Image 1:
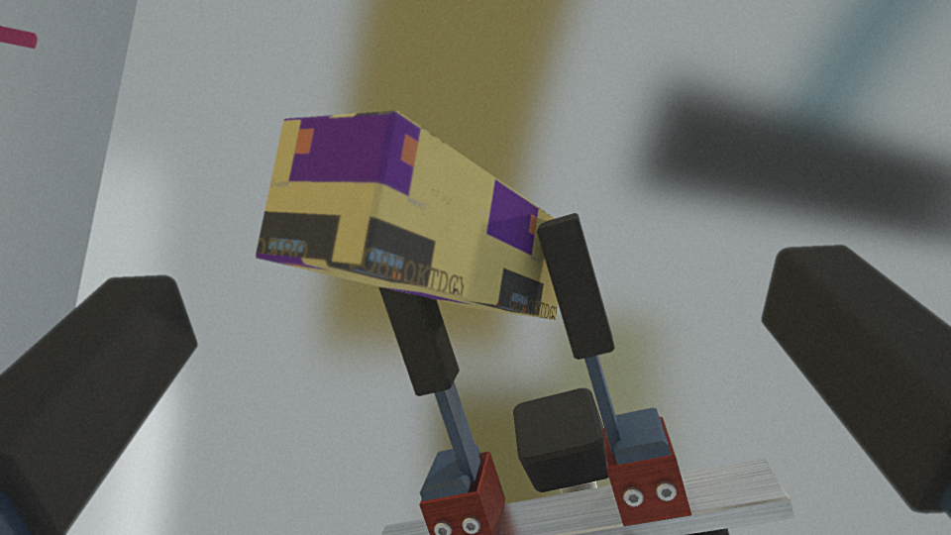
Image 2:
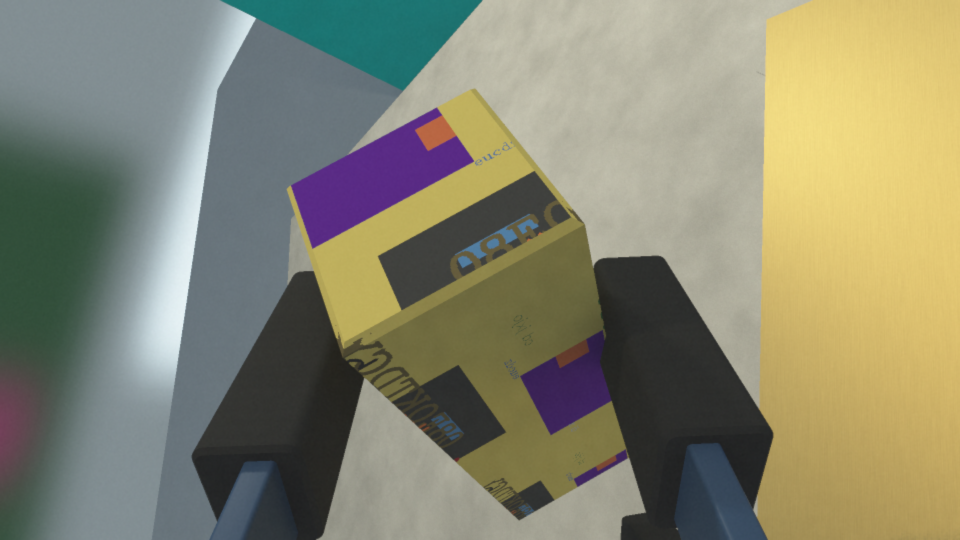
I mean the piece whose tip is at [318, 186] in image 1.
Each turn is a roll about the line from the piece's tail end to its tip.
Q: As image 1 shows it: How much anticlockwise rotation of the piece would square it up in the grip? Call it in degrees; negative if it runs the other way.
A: 23
